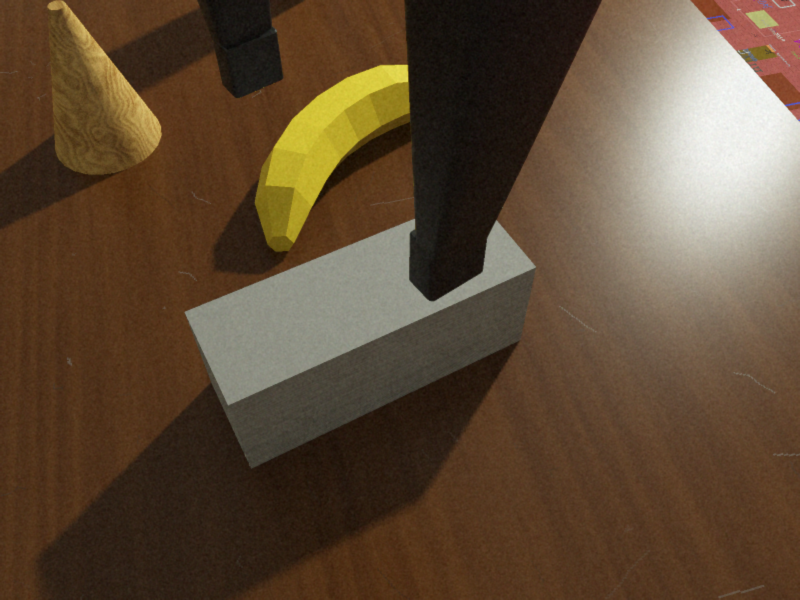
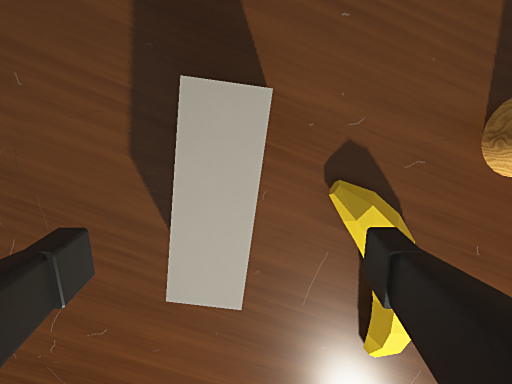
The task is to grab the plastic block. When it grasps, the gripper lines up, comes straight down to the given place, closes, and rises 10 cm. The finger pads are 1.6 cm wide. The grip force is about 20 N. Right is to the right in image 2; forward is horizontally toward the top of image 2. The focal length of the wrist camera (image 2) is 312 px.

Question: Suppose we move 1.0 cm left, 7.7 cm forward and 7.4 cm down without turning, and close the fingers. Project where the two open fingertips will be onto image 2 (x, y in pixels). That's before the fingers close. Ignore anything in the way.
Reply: (124, 46) and (310, 46)

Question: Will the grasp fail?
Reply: Yes
